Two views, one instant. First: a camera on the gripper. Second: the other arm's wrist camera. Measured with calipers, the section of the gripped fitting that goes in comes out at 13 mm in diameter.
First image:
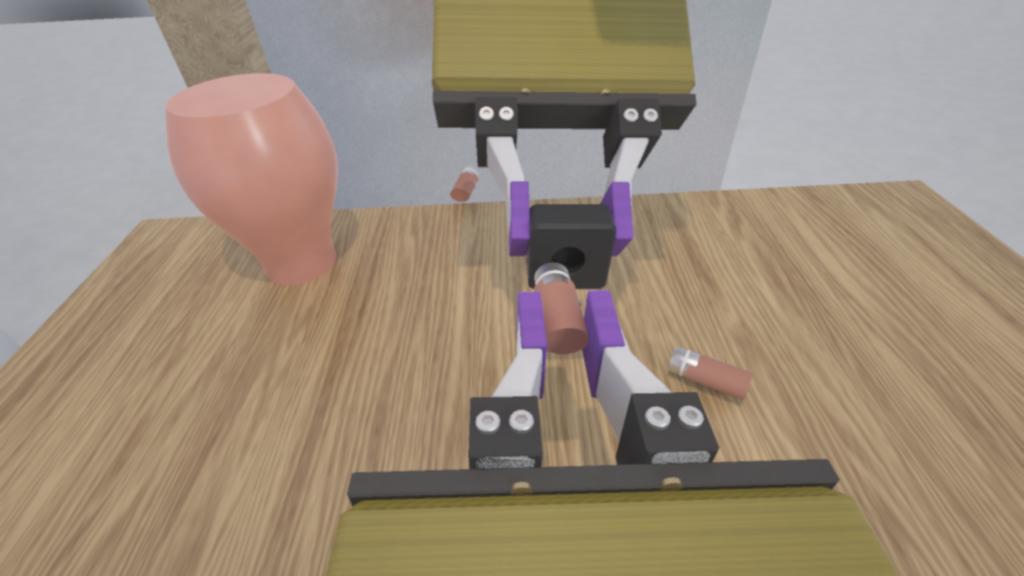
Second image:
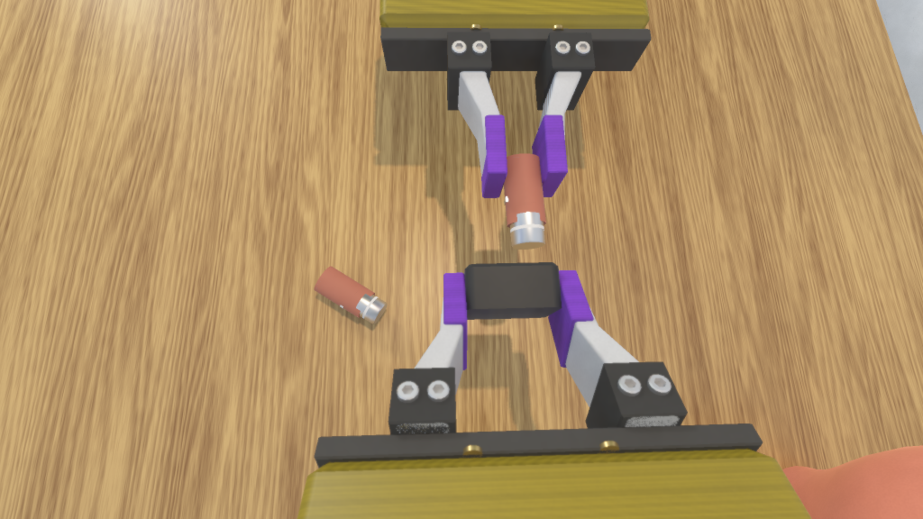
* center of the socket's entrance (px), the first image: [568, 261]
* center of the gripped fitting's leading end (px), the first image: [551, 276]
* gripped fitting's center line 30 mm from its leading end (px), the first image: [563, 329]
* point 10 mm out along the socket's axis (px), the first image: [571, 277]
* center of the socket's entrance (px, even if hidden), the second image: [509, 272]
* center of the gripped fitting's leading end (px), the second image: [528, 245]
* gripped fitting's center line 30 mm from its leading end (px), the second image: [521, 173]
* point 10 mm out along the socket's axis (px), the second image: [508, 247]
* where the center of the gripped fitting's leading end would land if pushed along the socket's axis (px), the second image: [530, 271]
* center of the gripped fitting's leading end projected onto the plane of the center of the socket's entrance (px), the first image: [548, 260]
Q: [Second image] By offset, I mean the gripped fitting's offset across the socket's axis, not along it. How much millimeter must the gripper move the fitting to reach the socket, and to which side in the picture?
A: 7.8 mm to the left
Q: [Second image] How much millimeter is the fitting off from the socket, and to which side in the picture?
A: 7.8 mm to the right
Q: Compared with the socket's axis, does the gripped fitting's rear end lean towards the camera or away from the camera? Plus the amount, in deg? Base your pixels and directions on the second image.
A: towards, 2°
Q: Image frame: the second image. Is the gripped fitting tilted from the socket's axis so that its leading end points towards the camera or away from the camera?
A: away
